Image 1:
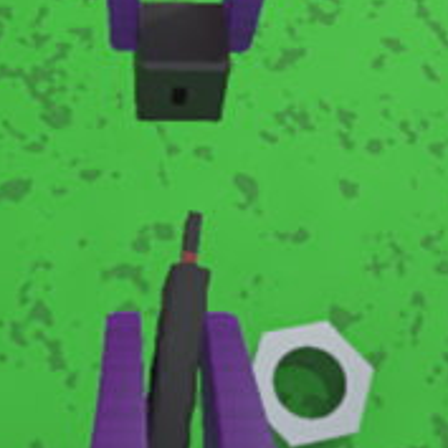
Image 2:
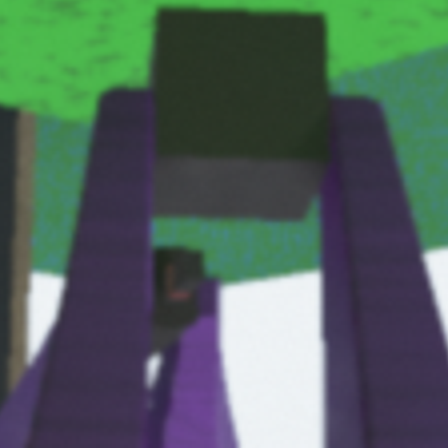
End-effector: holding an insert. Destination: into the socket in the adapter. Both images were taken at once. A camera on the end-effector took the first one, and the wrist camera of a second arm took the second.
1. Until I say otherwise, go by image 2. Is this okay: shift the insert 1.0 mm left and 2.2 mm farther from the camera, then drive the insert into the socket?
Not yet. Tilt the insert's rear end 9° right, pivoting on its tip. Turn it 6° counterclockwise, as seen from its rear end. Then make that move, and guide it straight in.
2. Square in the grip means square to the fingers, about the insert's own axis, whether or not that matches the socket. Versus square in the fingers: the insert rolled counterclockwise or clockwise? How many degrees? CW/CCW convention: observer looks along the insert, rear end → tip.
Unclear from this view: probably between 17° clockwise and 11° counterclockwise. I'd look again from closer, or from another side.
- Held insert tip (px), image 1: (193,217)
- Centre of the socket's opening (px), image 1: (179,96)
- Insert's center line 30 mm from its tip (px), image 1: (169,404)
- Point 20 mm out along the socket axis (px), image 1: (186,190)
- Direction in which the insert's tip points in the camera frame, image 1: [0.19, -0.76, 0.62]
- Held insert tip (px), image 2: (195,264)
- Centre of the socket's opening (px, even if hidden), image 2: (216,153)
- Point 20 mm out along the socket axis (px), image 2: (197,223)
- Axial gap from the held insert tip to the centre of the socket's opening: 26.8 mm
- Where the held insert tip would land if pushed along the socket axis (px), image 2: (221,176)
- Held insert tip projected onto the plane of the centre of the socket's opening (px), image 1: (182,86)
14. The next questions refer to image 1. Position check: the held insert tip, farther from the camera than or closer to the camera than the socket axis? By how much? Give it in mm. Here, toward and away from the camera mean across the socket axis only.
Closer, 2.3 mm
